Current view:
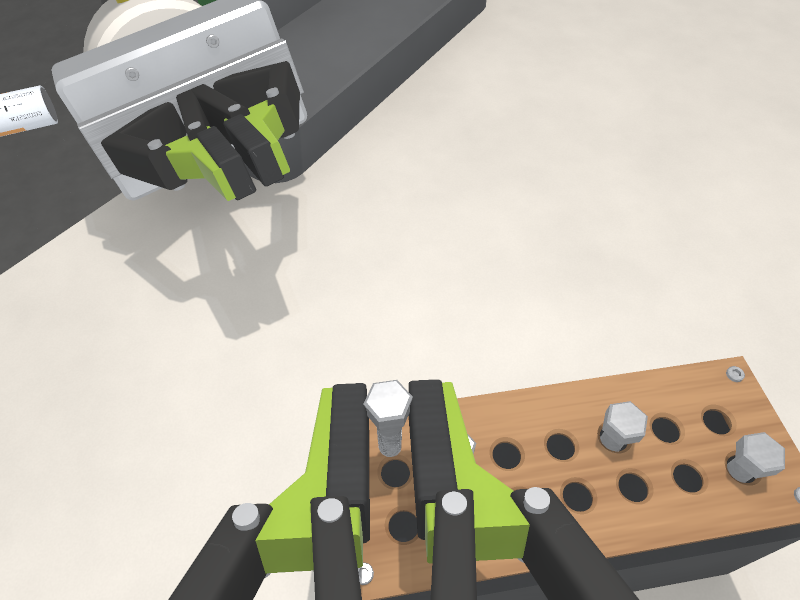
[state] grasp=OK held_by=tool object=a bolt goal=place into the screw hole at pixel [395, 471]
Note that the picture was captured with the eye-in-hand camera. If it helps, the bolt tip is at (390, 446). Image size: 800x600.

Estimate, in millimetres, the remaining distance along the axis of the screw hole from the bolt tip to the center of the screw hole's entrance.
6 mm

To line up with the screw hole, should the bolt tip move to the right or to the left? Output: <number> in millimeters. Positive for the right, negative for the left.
1

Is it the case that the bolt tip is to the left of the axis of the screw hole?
yes

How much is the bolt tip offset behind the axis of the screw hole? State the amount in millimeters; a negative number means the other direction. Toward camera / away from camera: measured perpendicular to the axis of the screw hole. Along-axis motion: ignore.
5

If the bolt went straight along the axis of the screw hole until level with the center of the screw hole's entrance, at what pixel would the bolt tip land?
(390, 454)

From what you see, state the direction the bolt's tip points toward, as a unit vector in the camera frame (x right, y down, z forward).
[0.00, 0.60, 0.80]

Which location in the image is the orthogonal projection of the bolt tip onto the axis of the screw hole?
(395, 463)

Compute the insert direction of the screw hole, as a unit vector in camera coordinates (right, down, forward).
[0.00, 0.60, 0.80]

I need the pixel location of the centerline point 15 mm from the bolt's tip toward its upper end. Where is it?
(389, 420)

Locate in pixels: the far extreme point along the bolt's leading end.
(389, 435)

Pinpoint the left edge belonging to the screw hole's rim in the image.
(380, 472)

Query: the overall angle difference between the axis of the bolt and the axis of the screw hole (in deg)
0°
